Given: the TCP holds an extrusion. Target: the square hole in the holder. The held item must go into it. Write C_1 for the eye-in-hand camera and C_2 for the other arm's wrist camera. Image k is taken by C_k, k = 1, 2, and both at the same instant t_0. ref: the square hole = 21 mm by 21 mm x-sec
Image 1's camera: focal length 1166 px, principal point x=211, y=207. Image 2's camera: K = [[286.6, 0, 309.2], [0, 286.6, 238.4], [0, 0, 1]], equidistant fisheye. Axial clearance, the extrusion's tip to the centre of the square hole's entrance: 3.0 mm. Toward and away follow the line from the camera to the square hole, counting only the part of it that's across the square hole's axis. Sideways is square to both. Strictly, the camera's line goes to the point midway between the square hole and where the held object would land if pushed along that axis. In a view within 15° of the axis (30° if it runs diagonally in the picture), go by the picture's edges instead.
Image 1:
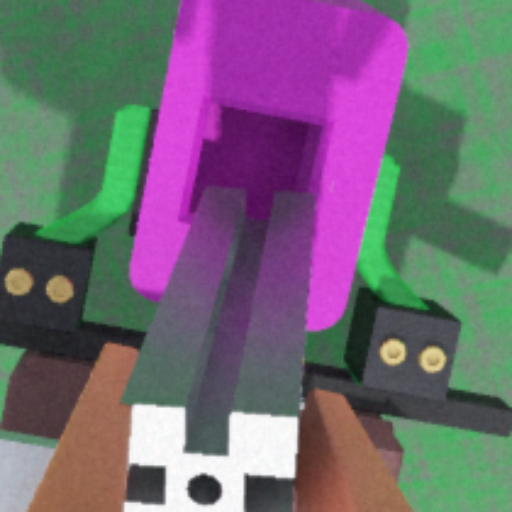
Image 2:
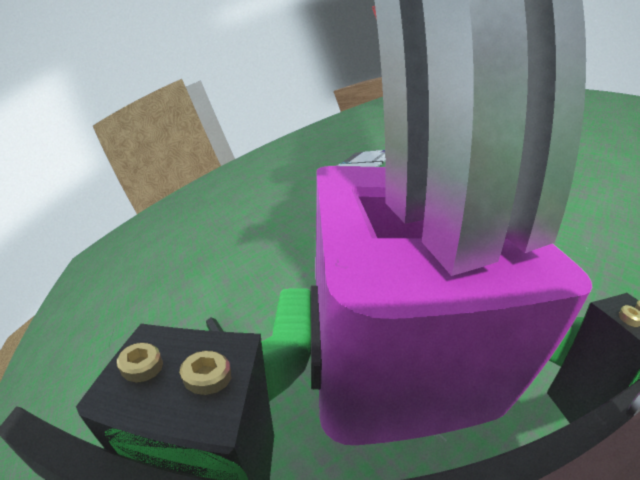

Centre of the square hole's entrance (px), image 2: x=421, y=208

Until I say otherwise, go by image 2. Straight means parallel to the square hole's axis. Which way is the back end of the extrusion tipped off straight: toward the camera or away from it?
The back end is tipped toward the camera.

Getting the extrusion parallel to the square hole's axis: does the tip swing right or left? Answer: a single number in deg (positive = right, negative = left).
-4

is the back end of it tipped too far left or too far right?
left
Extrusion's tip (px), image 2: x=469, y=220

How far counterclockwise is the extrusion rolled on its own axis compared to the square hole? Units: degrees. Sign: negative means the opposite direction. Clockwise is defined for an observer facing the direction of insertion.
9
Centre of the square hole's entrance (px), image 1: x=255, y=171
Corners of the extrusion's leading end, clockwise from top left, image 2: x=385, y=203, x=477, y=189, x=554, y=242, x=451, y=275
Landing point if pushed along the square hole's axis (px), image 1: x=257, y=237

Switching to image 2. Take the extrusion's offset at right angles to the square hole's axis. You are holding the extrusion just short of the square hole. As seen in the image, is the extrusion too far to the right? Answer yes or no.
Yes

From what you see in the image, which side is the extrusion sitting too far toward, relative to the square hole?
The right
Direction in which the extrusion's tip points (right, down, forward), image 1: [0.11, -0.30, 0.95]
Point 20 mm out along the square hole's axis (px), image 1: x=261, y=199
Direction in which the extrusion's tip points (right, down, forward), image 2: [0.11, 0.85, 0.52]
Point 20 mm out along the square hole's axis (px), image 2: x=434, y=99
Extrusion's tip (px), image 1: x=258, y=241
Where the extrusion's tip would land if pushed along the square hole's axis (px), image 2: x=464, y=238

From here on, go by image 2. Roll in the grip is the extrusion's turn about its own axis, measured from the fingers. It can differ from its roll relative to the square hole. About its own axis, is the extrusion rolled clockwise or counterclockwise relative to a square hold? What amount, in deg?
Counterclockwise, 12 degrees

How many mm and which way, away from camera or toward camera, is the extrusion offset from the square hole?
9.3 mm toward the camera.
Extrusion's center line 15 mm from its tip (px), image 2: x=480, y=120
